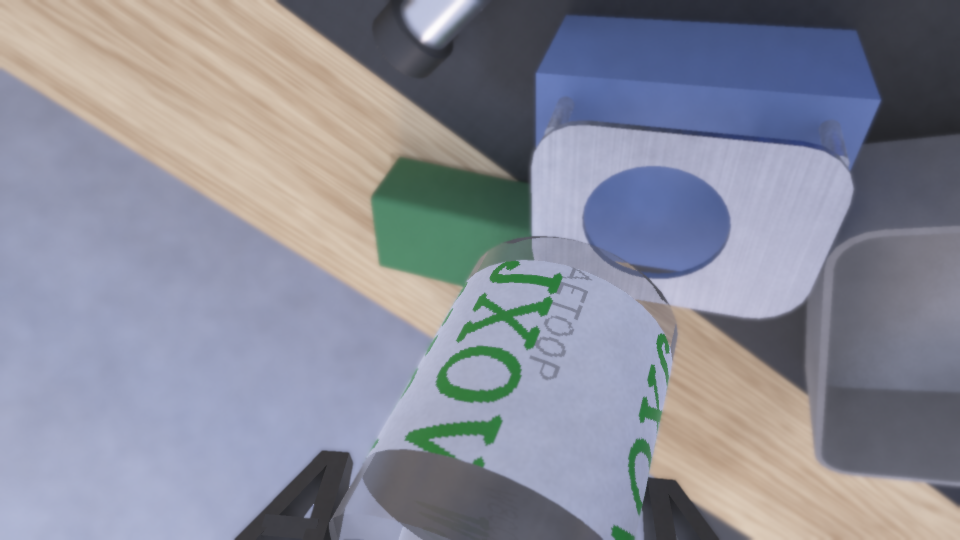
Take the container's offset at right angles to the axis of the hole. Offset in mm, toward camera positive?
27 mm
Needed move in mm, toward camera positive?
-27 mm
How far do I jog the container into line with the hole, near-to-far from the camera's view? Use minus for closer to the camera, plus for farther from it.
+27 mm
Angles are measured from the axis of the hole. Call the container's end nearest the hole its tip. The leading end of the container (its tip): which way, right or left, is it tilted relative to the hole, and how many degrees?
Right, 5°
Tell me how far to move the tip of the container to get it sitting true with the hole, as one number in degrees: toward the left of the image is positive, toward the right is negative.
5°
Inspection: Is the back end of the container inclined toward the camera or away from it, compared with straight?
The back end is inclined 2° away from the camera.
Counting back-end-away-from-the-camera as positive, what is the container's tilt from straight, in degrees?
2 degrees
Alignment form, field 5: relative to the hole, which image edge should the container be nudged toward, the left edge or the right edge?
Right edge
